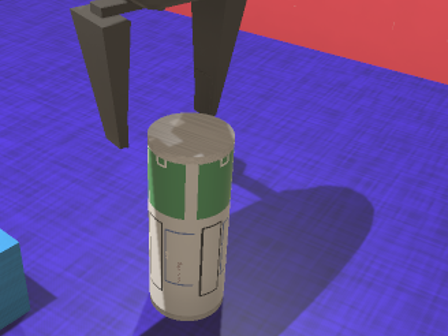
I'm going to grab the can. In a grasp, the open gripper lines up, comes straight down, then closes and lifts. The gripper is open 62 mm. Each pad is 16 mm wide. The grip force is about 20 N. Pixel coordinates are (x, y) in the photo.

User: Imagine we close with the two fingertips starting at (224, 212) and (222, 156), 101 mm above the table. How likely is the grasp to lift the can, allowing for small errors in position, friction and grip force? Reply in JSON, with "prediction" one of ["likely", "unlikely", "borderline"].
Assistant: {"prediction": "borderline"}
